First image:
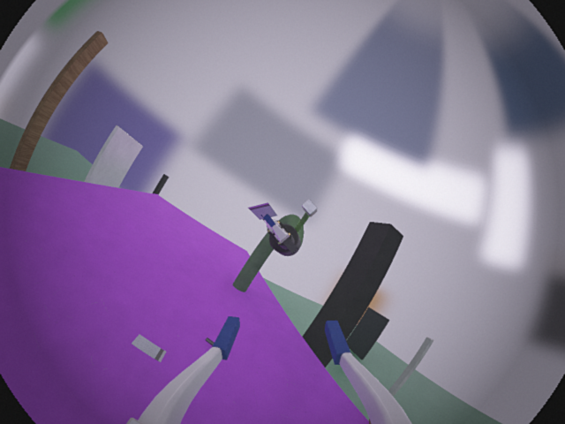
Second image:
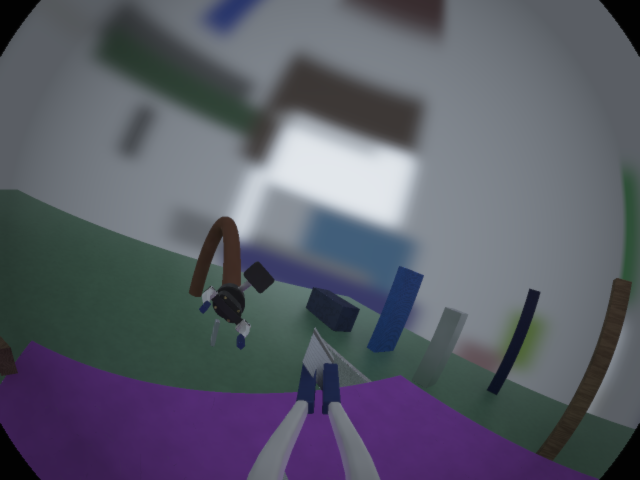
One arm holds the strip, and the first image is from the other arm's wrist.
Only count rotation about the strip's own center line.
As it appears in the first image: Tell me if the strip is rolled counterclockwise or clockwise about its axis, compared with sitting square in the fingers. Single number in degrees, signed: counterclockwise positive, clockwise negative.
-31.0
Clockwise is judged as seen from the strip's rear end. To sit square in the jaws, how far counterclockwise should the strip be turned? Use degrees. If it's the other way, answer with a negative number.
-31.0
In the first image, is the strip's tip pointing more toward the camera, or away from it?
Toward
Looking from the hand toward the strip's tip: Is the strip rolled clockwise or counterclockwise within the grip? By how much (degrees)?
31.0 degrees counterclockwise
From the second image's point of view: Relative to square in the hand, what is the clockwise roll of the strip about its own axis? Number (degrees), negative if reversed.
-31.0
